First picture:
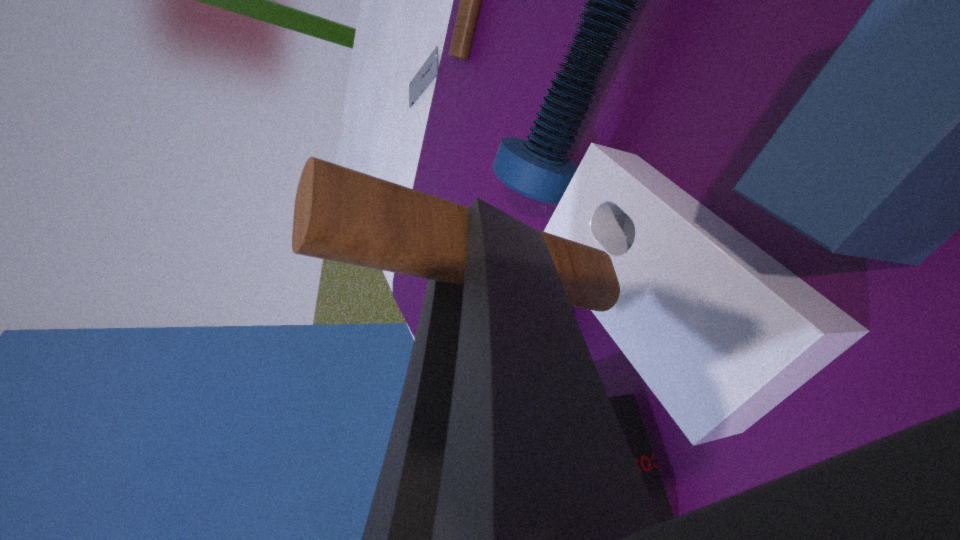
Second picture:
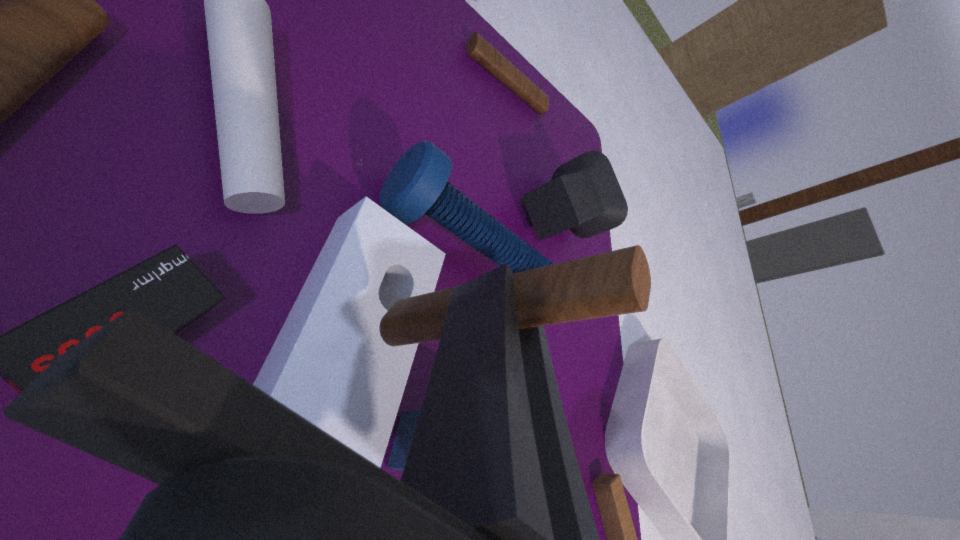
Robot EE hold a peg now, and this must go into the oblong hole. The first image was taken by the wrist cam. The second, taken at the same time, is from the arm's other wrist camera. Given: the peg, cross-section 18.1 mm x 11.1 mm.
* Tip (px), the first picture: (599, 280)
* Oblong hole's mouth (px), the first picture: (611, 228)
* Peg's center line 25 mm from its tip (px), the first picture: (533, 263)
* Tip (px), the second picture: (398, 322)
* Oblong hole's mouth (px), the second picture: (397, 287)
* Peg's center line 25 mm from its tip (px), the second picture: (456, 311)
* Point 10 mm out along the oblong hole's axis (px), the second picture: (412, 281)
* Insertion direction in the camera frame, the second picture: [-0.69, 0.28, 0.66]
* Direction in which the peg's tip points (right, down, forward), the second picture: [-0.80, 0.20, 0.57]
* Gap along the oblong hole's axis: 0.0188 m
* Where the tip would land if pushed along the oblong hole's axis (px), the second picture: (369, 332)
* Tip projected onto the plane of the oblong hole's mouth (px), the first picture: (644, 282)
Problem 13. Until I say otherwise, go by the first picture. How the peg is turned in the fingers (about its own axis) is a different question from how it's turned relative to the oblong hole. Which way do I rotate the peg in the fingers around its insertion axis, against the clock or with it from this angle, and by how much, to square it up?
Against the clock, 13°
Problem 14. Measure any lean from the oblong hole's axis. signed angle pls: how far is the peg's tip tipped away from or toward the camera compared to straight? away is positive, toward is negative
+5°
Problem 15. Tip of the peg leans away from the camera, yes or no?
Yes
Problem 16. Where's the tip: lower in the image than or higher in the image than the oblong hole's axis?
Lower
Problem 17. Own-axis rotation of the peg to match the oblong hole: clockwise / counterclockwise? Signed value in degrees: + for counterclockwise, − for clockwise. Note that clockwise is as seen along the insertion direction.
22
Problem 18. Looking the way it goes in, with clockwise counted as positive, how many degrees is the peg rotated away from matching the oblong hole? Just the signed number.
+22
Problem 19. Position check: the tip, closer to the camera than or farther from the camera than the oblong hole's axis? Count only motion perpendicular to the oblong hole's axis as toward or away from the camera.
Closer
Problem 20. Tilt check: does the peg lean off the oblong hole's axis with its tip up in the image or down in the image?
Down
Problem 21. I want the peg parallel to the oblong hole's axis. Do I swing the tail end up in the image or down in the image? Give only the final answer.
Down
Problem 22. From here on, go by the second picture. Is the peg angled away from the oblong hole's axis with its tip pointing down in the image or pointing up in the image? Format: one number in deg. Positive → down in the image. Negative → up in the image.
-6
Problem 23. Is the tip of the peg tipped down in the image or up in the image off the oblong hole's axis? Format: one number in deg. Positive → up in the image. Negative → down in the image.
6
